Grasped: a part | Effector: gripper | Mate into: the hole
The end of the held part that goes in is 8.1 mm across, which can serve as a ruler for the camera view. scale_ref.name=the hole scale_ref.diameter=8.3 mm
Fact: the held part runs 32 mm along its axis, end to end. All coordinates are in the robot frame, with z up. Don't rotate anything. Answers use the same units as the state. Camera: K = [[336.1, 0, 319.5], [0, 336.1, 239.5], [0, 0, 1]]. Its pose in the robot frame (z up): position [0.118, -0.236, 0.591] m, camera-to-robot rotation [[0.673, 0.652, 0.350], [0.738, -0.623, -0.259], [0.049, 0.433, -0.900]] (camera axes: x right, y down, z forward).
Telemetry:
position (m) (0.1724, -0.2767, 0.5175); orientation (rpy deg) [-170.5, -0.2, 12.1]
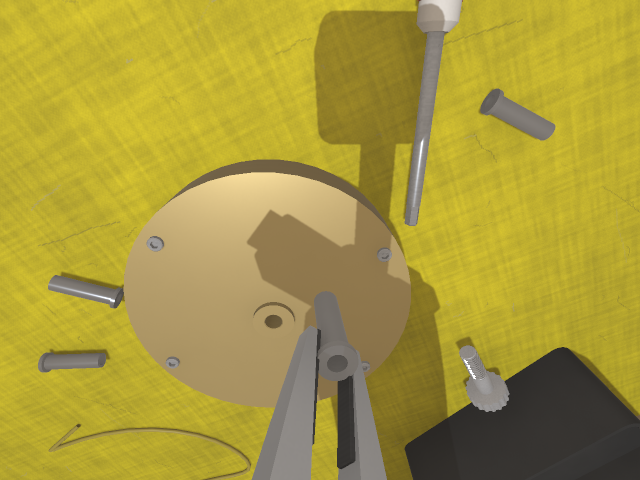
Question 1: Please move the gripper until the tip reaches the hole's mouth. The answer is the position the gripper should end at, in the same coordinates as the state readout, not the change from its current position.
(0.1848, -0.3188, 0.4816)
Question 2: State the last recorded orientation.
[-170.5, -0.2, 12.1]
